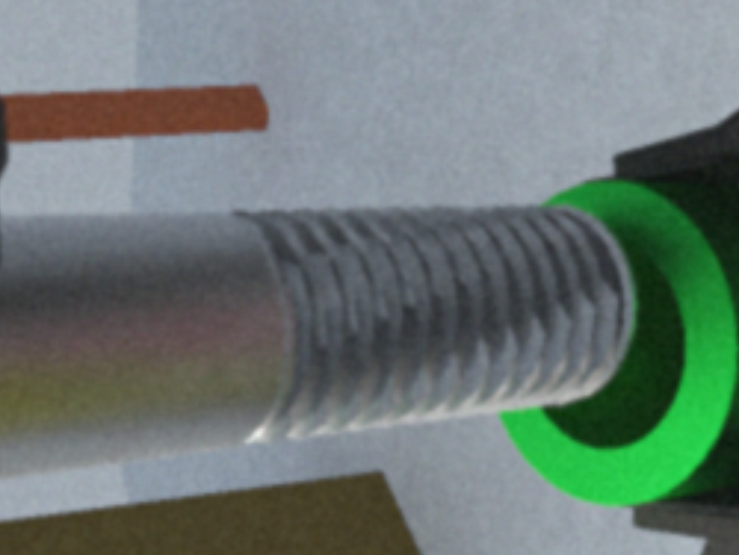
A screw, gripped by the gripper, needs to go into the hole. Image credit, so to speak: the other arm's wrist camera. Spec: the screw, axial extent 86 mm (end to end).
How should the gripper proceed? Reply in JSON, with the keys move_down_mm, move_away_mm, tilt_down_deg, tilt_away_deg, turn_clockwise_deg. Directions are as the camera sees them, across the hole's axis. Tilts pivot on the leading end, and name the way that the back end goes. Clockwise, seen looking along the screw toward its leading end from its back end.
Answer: {"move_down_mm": 4.4, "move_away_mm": -1.7, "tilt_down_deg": -1, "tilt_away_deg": -2, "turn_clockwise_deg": 0}

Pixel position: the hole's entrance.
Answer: [599, 344]

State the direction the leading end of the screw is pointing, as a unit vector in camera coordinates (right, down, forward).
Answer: [0.78, -0.09, 0.62]

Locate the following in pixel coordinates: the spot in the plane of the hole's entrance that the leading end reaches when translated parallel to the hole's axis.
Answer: [584, 302]

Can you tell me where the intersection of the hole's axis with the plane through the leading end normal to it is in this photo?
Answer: [580, 346]
